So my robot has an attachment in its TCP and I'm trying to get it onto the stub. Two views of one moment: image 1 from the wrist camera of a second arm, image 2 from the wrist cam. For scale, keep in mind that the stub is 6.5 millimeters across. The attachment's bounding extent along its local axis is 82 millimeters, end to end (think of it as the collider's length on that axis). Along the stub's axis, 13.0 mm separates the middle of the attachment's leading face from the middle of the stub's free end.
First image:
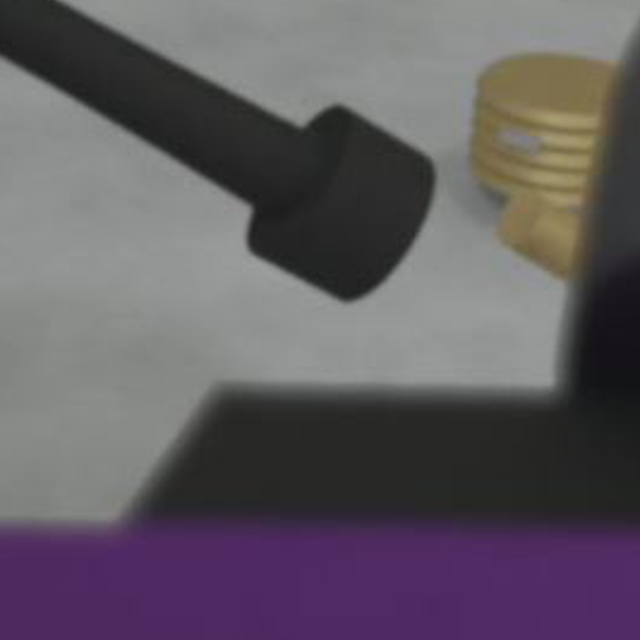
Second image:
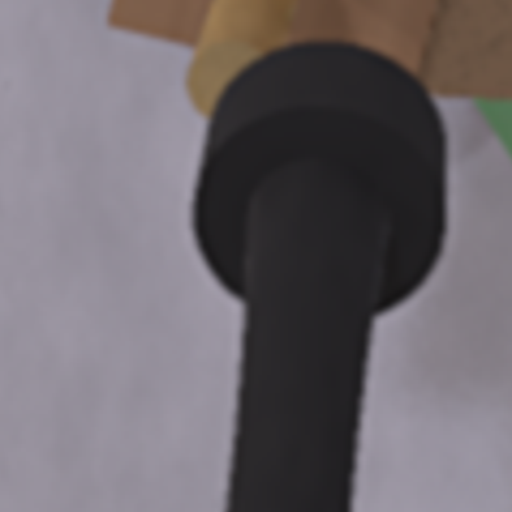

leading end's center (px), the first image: (385, 228)
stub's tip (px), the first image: (519, 217)
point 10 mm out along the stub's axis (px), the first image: (449, 174)
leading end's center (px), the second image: (326, 147)
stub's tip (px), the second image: (230, 83)
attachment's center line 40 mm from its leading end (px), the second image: (290, 493)
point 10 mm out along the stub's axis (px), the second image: (217, 124)
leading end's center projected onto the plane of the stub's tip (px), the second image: (335, 92)
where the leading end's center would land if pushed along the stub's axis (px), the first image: (479, 282)
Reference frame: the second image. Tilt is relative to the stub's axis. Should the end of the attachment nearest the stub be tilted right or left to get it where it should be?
right
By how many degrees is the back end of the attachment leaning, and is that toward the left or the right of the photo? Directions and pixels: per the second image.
2.2°, toward the right.
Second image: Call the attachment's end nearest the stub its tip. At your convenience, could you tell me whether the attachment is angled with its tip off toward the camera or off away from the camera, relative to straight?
Toward
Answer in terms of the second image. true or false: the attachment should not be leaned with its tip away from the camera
false
